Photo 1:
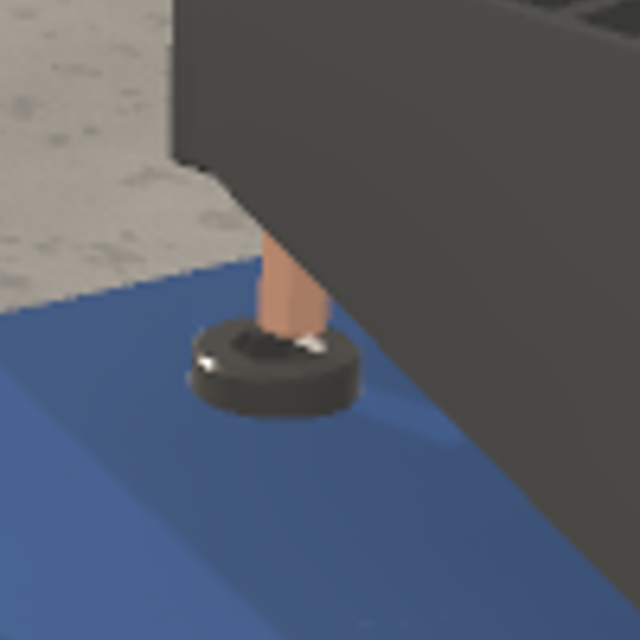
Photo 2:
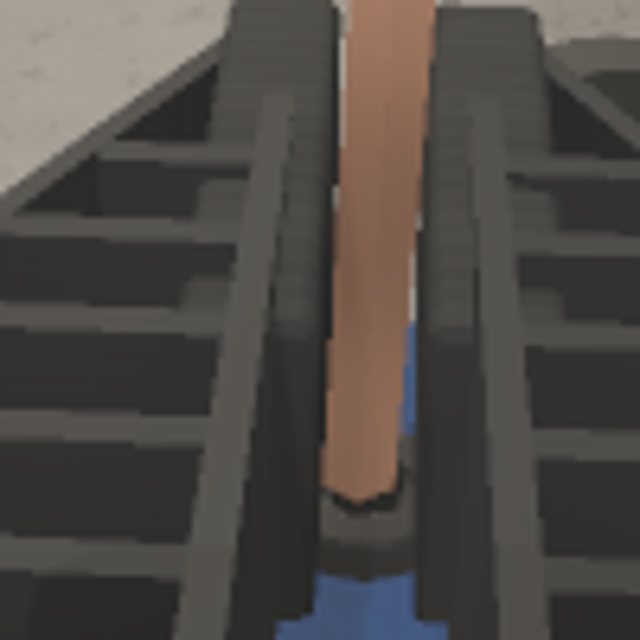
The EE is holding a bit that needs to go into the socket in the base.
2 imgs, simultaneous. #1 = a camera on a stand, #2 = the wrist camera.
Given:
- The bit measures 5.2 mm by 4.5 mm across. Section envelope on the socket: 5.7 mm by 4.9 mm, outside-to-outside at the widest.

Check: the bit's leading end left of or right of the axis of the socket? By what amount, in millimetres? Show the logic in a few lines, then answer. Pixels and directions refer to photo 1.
Tip at x=292, y=327, socket at x=277, y=345
Gap along the axis ≈ 1.9 mm
Pushed straight in, it lands at x=291, y=353
Its miss has a component of 14.7 px right
Scale that way ≈ 14.51 px/mm
Offset = 14.7 / 14.51 = 1.0 mm
So: Right, 1.0 mm
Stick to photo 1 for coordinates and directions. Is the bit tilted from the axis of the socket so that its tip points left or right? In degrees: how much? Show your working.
Tip at x=292, y=327
10 mm back along its center line: x=302, y=189
If it were straight, that would be at x=299, y=190
The difference has a component of 3.0 px right
At about 14.83 px/mm, that's 3.0 / 14.83 = 0.2 mm
Its top leans asin(0.2 / 10) = 1° that way, so its tip points left
So: Left, 1°
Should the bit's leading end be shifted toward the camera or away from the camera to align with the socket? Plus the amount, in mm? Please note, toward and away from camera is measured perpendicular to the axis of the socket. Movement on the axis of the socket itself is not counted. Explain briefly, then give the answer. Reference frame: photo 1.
Photo 1: tip at x=292, y=327, socket at x=277, y=345
Photo 2: tip at x=358, y=476, socket at x=363, y=481
Let g be the gap along the axis, d the offset away from photo 1's camera, and s the offset to the right in photo 1
s ≈ 1.0 mm
In photo 1 it looks 1.3 mm out along the axis: 0.93 g + 0.38 d = 1.3
In photo 2 it looks -0.3 mm across the axis (right is positive): 0.79 d + 0.62 s = -0.3
Solving: g = 1.9 mm, d = -1.2 mm
So: Away, 1.2 mm
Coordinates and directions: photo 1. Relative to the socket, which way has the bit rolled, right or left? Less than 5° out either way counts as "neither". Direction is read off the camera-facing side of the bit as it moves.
Right
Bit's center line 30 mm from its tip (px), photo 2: x=386, y=70
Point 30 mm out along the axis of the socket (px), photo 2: x=377, y=83
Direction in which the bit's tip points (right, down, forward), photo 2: [-0.06, 0.80, 0.60]
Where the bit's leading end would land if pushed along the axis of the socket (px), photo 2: x=358, y=498
